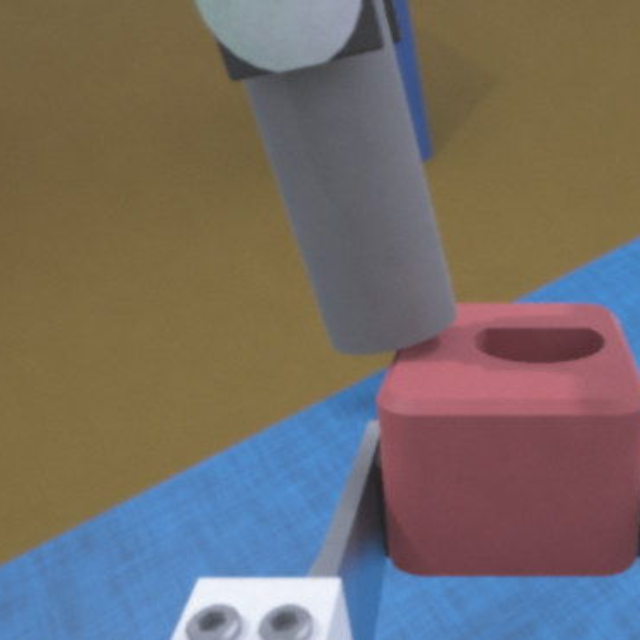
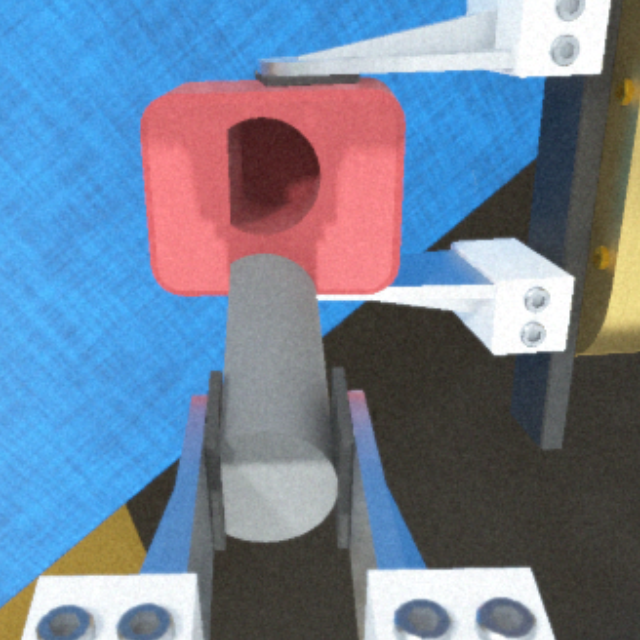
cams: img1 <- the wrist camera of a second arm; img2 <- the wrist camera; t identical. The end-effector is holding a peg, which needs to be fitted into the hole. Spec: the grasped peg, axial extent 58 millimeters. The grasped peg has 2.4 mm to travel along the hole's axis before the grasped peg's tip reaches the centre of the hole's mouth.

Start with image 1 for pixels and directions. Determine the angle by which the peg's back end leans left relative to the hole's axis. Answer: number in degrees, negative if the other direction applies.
11.1
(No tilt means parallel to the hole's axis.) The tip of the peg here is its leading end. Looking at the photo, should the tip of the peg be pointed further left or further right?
It should be pointed further left.
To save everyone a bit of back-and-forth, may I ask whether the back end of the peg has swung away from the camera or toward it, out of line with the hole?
Toward
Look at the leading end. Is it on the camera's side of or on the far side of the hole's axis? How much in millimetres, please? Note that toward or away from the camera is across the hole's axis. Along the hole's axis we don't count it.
1.8 mm to the far side
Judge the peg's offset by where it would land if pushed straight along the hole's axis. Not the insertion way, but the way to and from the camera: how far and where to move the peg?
1.8 mm closer to the camera
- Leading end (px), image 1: (394, 326)
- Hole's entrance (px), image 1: (538, 339)
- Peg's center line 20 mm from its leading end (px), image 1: (361, 211)
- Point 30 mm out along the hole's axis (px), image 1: (541, 157)
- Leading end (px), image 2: (263, 302)
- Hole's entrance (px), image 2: (262, 177)
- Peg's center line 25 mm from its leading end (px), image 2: (263, 370)
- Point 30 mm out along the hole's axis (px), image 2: (249, 211)
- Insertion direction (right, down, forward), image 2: [0.09, -0.42, 0.90]
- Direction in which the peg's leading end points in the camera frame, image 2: [0.02, -0.58, 0.81]
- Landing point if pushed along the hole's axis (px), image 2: (264, 299)
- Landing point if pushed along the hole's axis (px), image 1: (395, 339)
